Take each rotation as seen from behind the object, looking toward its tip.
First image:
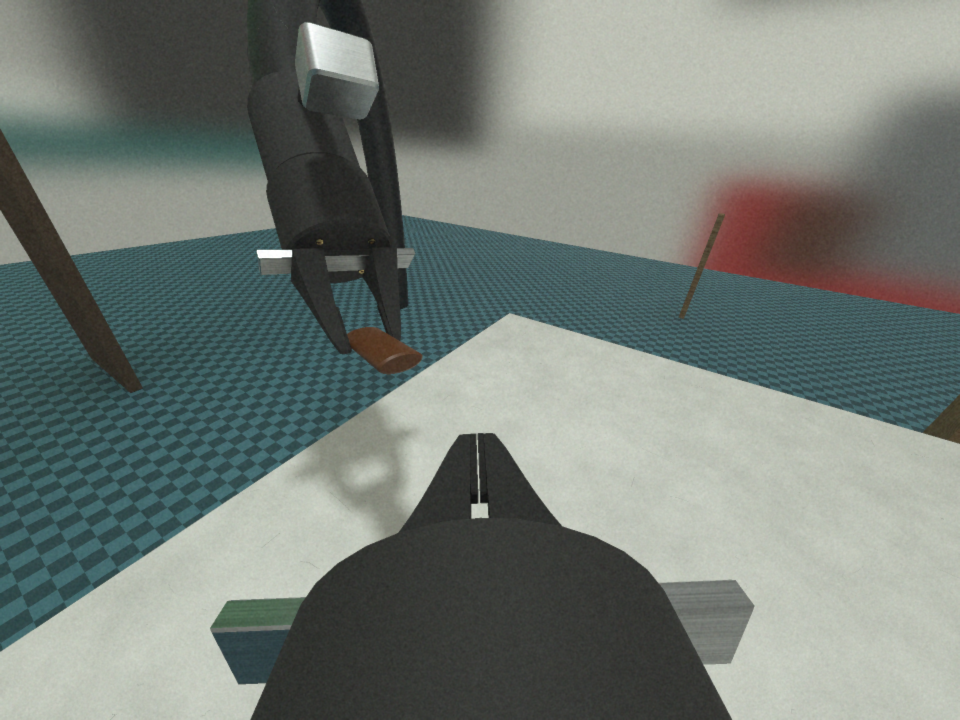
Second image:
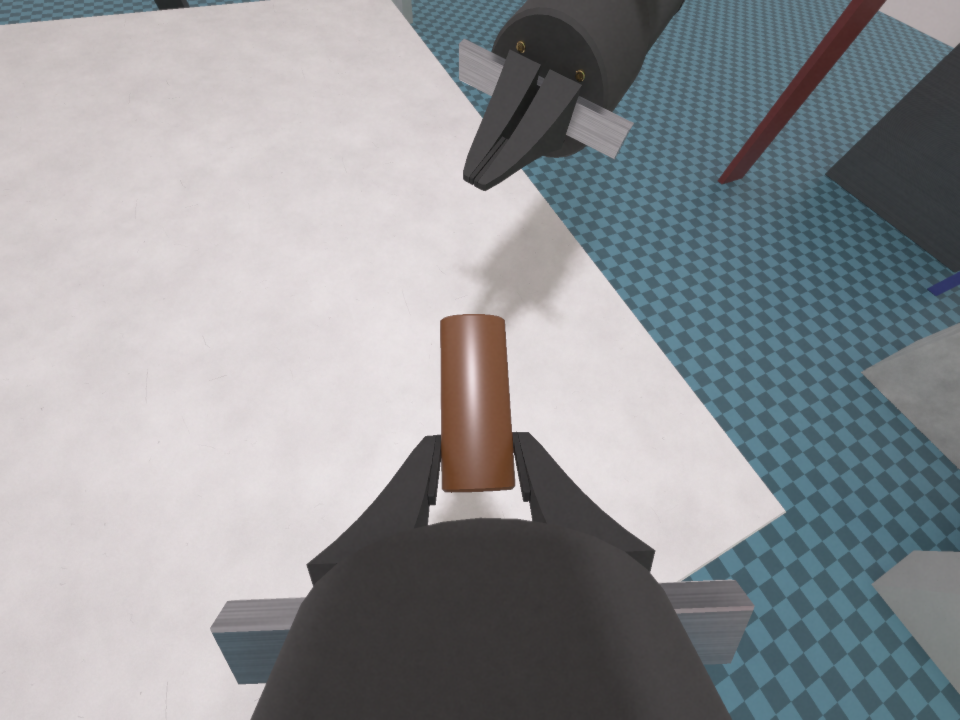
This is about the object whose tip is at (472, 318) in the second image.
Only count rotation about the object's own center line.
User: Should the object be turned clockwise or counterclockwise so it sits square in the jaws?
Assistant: Counterclockwise

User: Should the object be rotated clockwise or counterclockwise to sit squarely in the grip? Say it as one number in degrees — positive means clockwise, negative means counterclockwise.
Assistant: -5
